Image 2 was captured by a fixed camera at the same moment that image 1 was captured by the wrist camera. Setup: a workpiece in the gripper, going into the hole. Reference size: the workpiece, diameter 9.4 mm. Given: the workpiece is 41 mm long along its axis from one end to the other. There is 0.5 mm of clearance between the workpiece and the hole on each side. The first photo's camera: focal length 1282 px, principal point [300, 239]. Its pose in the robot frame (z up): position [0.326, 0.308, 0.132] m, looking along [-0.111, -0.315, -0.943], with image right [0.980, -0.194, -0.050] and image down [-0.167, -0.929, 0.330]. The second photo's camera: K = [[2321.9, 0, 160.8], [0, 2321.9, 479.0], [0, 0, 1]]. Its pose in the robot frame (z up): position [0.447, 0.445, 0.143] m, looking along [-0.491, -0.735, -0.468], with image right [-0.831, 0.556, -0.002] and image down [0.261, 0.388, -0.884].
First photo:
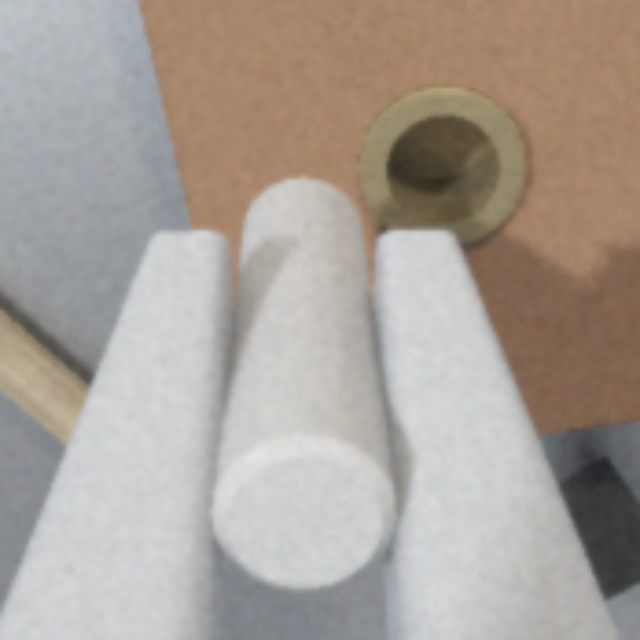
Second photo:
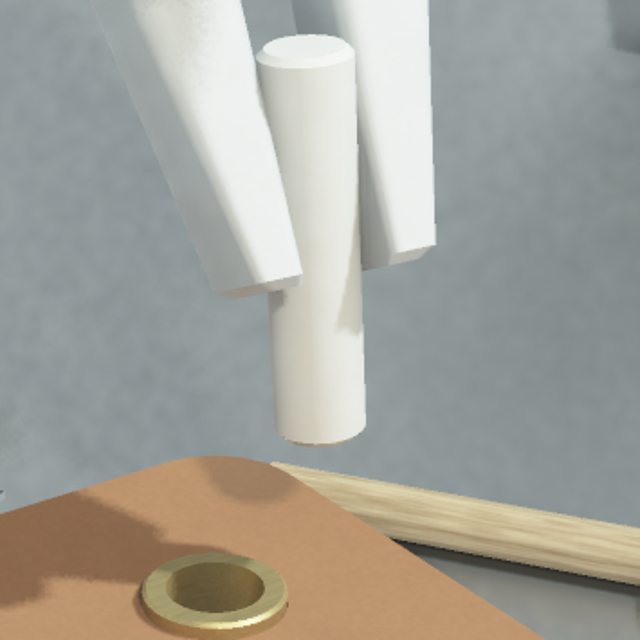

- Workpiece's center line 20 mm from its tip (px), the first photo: [303, 342]
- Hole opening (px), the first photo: [443, 170]
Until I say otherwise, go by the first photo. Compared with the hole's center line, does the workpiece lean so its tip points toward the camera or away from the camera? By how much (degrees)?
Toward, 3°
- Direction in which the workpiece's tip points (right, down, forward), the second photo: [0.07, 0.89, 0.45]
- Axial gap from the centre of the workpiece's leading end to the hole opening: 16 mm
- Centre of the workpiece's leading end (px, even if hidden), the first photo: [303, 230]
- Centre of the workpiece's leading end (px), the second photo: [320, 430]
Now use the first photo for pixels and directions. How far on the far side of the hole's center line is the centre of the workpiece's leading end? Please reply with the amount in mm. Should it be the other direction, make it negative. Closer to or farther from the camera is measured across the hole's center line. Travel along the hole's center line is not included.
0
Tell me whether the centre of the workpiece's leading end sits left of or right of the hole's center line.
Left
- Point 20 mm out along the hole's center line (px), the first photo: [457, 243]
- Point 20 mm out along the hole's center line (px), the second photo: [216, 414]
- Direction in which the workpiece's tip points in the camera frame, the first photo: [0.00, -0.37, 0.93]
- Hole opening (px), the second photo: [215, 587]
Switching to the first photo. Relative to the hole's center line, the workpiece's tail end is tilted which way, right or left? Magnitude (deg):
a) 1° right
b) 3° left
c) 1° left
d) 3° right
d
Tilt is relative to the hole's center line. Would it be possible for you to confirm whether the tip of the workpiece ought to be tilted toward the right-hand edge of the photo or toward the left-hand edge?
It ought to be tilted toward the right-hand edge.
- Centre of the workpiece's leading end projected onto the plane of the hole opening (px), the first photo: [311, 175]
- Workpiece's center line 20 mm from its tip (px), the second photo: [312, 248]
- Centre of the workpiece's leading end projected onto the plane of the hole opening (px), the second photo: [315, 561]
